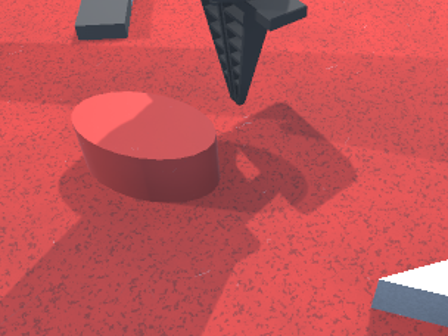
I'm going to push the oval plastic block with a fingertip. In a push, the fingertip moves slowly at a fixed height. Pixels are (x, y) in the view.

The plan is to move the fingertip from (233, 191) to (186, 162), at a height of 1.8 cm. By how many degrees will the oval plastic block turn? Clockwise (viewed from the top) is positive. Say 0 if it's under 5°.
0
